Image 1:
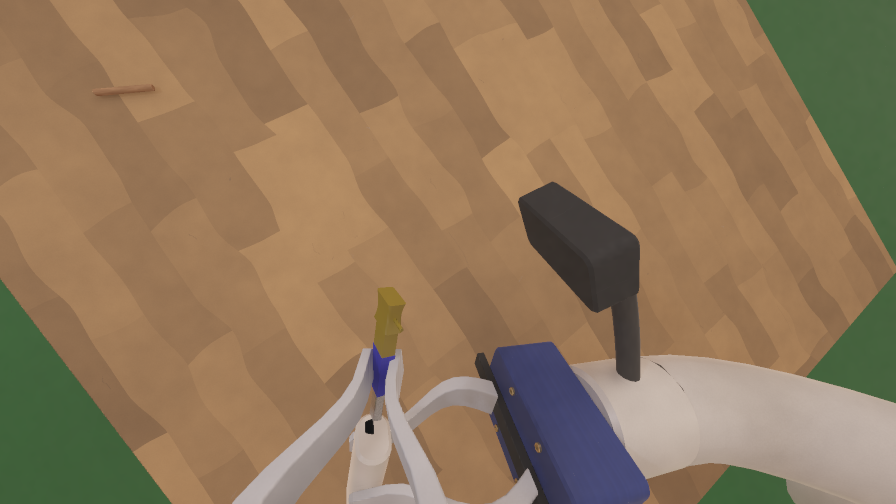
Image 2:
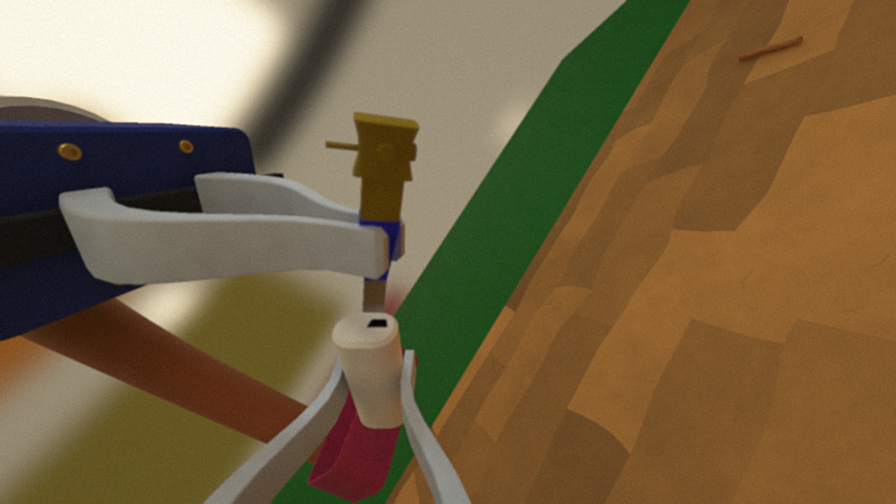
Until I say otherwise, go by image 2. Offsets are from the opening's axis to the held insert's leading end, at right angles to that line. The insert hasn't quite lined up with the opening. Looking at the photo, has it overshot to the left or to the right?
It has overshot to the left.
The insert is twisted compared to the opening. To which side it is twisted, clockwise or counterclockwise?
Counterclockwise
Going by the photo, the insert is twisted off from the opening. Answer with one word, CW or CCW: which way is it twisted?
CCW
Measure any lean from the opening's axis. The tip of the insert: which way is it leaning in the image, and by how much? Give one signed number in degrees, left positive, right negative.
10°
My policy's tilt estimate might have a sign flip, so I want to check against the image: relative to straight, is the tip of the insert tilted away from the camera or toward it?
The tip is tilted away from the camera.
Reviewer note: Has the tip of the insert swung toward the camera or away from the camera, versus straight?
The tip has swung 4° away from the camera.
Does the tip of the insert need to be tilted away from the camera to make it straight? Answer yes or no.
no
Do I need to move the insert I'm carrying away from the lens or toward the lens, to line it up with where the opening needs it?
I need to move it away from the lens.
